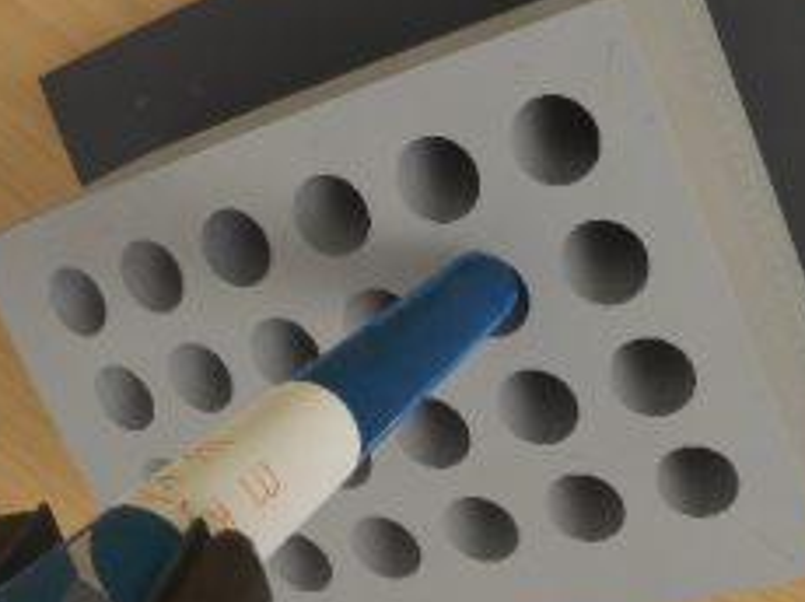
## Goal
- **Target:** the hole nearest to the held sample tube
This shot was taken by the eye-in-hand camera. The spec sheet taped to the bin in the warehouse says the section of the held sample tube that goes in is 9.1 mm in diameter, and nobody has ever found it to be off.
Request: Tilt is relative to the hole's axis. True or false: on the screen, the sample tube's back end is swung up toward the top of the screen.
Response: True
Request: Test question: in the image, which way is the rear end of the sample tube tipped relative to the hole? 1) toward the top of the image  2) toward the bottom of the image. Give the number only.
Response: 1
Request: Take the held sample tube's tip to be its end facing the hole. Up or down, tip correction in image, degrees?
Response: Up 8°
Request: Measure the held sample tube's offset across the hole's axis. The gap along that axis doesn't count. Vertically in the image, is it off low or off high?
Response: High
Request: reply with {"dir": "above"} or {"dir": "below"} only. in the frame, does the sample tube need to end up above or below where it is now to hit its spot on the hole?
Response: {"dir": "below"}
